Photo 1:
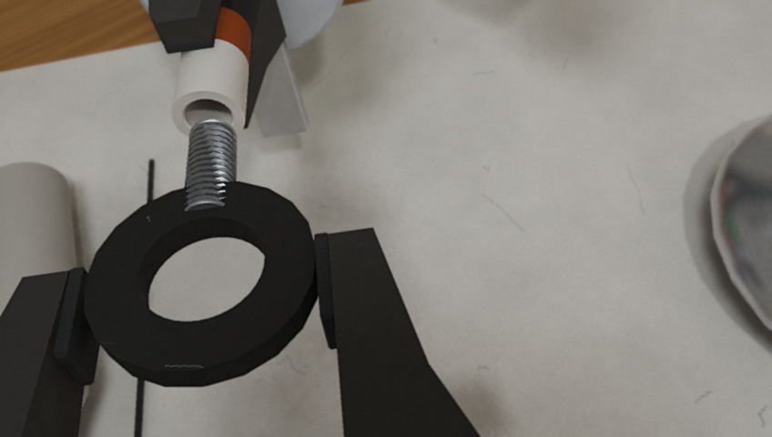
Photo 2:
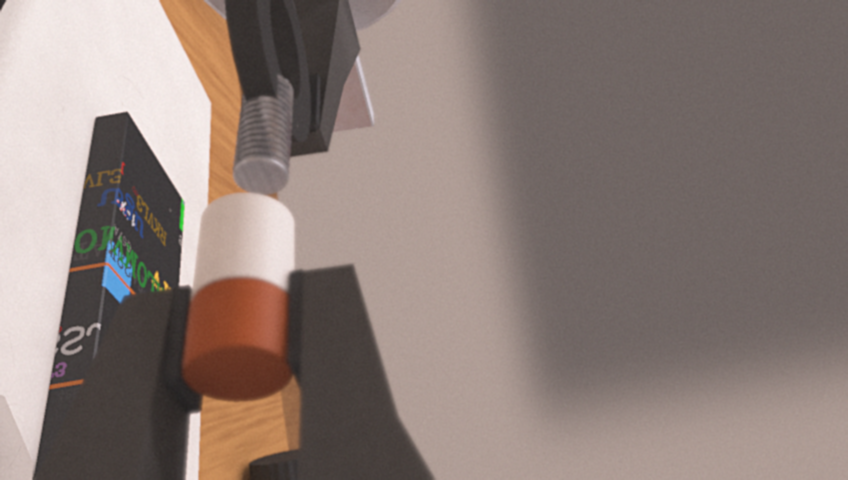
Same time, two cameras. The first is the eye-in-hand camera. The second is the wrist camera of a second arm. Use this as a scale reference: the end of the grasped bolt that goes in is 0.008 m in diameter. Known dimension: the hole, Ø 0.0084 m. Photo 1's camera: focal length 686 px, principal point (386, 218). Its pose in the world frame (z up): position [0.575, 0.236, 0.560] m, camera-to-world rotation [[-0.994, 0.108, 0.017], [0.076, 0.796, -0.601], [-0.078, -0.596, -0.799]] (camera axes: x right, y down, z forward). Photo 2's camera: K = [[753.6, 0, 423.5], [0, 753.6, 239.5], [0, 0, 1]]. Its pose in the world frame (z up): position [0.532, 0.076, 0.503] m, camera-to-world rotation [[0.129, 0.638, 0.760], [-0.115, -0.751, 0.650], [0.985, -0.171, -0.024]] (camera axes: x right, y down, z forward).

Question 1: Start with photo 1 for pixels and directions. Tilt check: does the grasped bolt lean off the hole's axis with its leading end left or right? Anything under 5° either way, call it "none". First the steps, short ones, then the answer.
Leading end at (213, 135)
30 mm back along its center line: (205, 281)
If it were straight, that would be at (197, 288)
The difference has a component of 7.4 px right
At about 7.37 px/mm, that's 7.4 / 7.37 = 1.0 mm
Its tail end leans asin(1.0 / 30) = 2° that way, so its leading end points left
Answer: none
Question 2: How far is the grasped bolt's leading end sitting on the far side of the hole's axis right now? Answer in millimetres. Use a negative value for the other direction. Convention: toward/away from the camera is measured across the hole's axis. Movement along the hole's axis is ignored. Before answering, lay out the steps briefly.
Photo 1: leading end at (213, 135), hole at (208, 118)
Photo 2: leading end at (260, 178), hole at (247, 224)
Let g be the gap along the axis, d the offset away from photo 1's camera, and s the offset to the right in photo 1
s ≈ 1.1 mm
In photo 1 it looks 2.8 mm out along the axis: 0.7 g + 0.71 d = 2.8
In photo 2 it looks 6.7 mm out along the axis: 0.74 g - 0.43 d + 0.51 s = 6.7
Solving: g = 6.7 mm, d = -2.7 mm
Answer: -2.7
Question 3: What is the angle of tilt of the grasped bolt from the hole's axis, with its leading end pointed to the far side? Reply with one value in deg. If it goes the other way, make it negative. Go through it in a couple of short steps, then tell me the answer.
Leading end at (213, 135)
30 mm back along its center line: (205, 281)
If it were straight, that would be at (197, 288)
The difference has a component of 6.8 px to the near side
At about 3.82 px/mm, that's 6.8 / 3.82 = 1.8 mm
Its tail end leans asin(1.8 / 30) = 3° that way, so its leading end points to the far side
Answer: +3
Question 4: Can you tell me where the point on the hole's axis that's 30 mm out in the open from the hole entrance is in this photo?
(192, 258)
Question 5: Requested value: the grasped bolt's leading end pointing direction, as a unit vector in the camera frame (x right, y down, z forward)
[-0.12, -0.76, 0.64]
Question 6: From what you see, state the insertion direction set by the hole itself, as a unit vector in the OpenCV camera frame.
[-0.08, -0.79, 0.61]
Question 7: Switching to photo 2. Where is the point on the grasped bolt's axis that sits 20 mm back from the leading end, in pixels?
(268, 84)
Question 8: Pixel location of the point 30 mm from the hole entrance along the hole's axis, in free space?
(256, 89)
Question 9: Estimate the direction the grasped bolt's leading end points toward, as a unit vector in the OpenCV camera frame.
[0.07, 0.79, -0.61]
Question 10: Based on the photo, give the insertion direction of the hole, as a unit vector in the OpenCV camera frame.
[0.10, 0.75, -0.65]
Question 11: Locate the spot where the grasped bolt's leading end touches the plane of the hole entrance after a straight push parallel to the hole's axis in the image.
(258, 212)
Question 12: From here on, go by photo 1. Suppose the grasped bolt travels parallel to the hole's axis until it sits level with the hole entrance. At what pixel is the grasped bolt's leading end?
(216, 107)
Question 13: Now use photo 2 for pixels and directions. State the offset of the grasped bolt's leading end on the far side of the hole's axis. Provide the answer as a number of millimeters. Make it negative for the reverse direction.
-2.6
